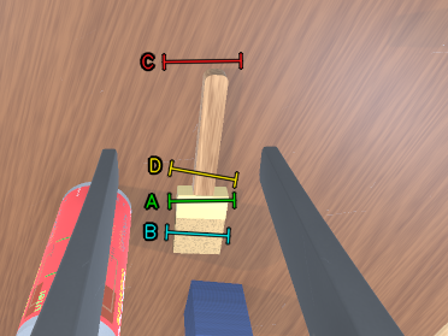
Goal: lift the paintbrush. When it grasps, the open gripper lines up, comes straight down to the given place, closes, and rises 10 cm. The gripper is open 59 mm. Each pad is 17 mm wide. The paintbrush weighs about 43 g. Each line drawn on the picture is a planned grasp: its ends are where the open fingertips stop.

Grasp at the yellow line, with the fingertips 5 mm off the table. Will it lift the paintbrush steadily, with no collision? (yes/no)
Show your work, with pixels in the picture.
Open fingertips: (170, 168) and (235, 179)
Way in: clear.
The fingers overlap it by 7 mm from their tips.
Width at the pads: 20 mm
Once gripped, the pads press on it head-on.
Weight: about 43 g
Center of mass: (203, 187), 13 mm horizontally from the middle of where it's gripped
The pads can hold that.
Answer: yes
